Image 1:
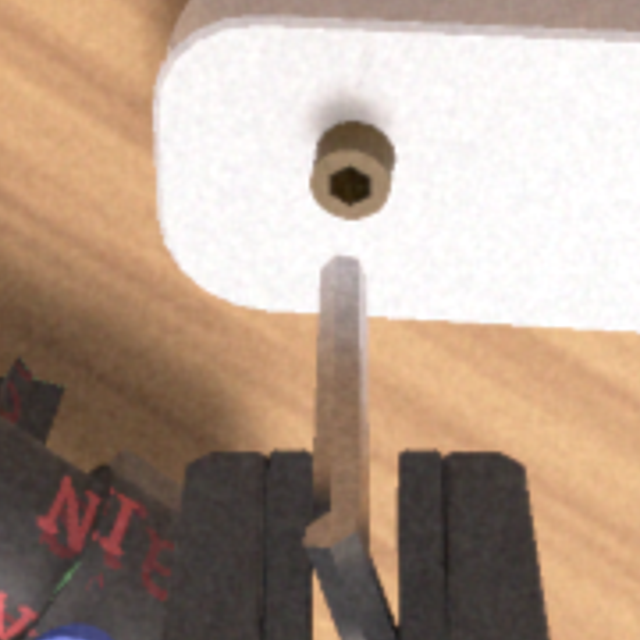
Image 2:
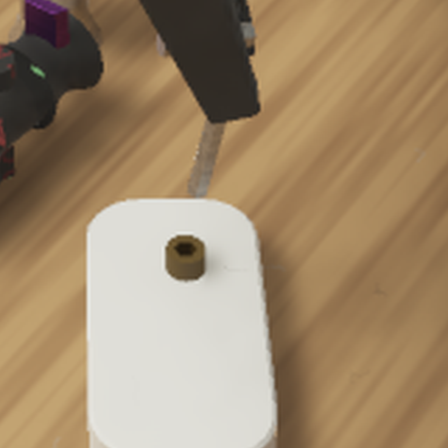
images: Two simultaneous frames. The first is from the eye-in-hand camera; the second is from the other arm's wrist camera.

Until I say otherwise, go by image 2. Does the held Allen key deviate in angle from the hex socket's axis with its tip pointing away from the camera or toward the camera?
Away
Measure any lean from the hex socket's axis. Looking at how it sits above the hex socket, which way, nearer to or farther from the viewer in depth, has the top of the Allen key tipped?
Toward the viewer
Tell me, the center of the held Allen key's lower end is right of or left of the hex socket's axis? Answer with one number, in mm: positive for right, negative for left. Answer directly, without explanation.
+1
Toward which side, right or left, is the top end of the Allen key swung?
right
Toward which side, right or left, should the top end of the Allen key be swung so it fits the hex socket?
left
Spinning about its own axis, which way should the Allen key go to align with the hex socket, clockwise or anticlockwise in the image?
It should go clockwise.
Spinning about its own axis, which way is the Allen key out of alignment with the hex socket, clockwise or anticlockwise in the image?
It's out anticlockwise.
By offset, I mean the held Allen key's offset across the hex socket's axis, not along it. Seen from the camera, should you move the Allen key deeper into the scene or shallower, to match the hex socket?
Deeper
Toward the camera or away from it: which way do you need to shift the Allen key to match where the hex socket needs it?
Away
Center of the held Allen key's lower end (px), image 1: (343, 273)
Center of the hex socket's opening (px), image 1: (350, 185)
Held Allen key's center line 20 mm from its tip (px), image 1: (341, 438)
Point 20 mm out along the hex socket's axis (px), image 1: (316, 368)
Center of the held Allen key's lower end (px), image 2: (196, 191)
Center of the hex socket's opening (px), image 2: (185, 248)
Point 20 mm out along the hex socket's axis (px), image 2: (186, 145)
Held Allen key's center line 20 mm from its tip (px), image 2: (223, 93)
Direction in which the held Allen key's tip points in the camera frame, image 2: [-0.06, 0.74, 0.67]
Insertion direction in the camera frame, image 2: [0.09, 0.81, 0.58]
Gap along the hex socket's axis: 12 mm
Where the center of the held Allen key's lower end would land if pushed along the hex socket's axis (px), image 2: (195, 253)
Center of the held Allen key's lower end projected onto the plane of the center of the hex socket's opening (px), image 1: (362, 169)
